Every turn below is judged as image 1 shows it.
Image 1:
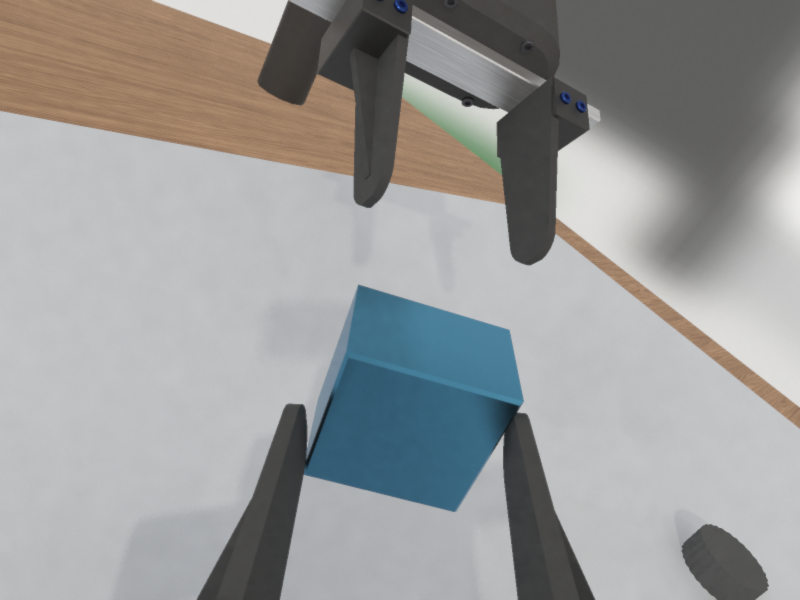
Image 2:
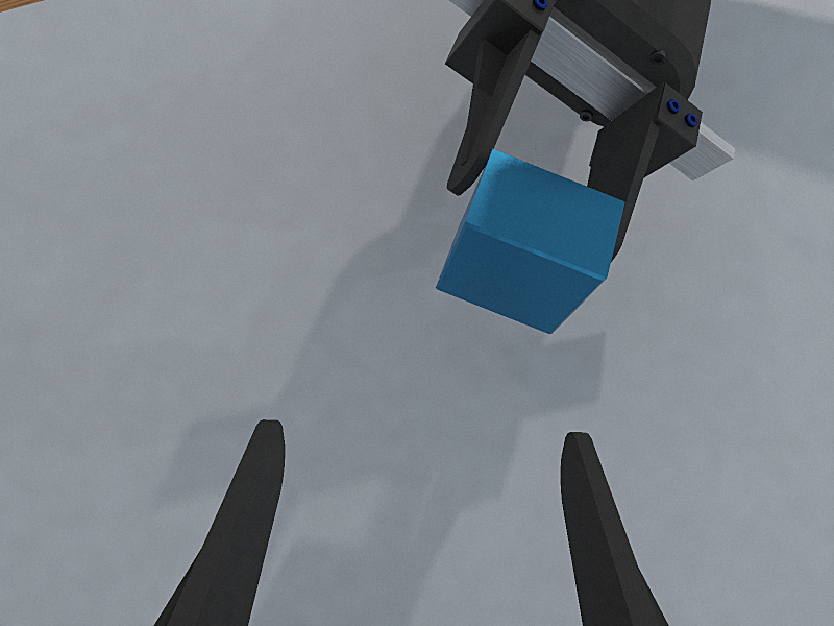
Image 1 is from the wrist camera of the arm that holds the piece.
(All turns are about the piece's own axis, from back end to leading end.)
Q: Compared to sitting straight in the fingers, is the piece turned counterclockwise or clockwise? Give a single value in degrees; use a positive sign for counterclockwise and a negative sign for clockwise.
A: -17
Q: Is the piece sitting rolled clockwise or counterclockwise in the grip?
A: clockwise
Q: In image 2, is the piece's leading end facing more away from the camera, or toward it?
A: toward
